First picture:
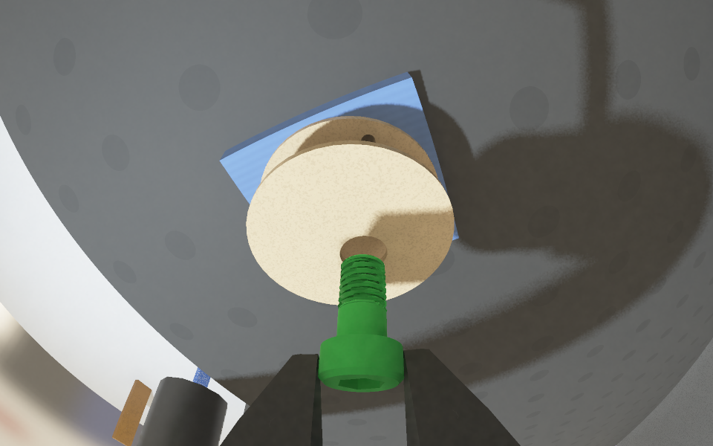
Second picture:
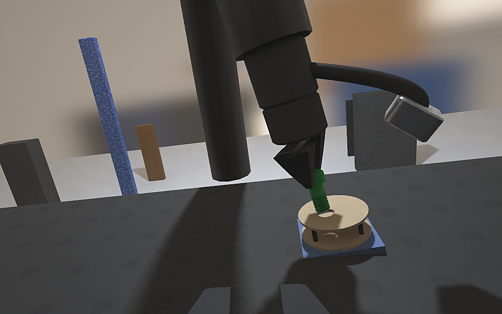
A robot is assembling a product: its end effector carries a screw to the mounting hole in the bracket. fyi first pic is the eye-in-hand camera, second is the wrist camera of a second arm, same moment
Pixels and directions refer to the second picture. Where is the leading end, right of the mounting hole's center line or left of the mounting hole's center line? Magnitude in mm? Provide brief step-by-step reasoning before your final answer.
Leading end at [322, 209], mounting hole at [325, 212]
Gap along the axis ≈ 4.0 mm
Pushed straight in, it lands at [323, 212]
Its miss has a component of 2.0 px left
Scale that way ≈ 0.96 px/mm
Offset = 2.0 / 0.96 = 2.1 mm
So: left, 2.1 mm
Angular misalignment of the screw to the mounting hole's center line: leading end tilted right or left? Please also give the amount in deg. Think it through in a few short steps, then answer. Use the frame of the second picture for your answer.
Leading end at [322, 209]
30 mm back along its center line: [314, 183]
If it were straight, that would be at [318, 183]
The difference has a component of 3.7 px left
At about 0.98 px/mm, that's 3.7 / 0.98 = 3.8 mm
Its back end leans asin(3.8 / 30) = 7° that way, so its leading end points right
So: right, 7°
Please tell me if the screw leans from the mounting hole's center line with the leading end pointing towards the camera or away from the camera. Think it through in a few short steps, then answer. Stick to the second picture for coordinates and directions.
If it were straight, the screw would be seen about 61° from end-on
It's seen about 67° from end-on
Its back end leans 67 - 61 = 6° away from the camera, so its leading end points towards the camera
So: towards
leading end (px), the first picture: [363, 266]
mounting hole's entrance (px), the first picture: [363, 253]
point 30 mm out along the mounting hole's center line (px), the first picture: [368, 324]
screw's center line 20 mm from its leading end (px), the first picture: [362, 317]
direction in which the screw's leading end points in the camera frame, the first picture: [0.02, -0.73, 0.68]
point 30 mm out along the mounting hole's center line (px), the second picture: [321, 187]
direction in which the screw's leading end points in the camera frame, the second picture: [0.33, 0.93, 0.16]
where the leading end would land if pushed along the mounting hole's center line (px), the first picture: [362, 258]
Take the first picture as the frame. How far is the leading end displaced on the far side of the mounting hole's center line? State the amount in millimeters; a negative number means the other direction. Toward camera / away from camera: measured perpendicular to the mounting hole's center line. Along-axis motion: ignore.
+2.3
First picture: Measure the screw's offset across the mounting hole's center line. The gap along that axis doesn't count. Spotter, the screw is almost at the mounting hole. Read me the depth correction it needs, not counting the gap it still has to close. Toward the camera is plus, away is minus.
+2.3 mm
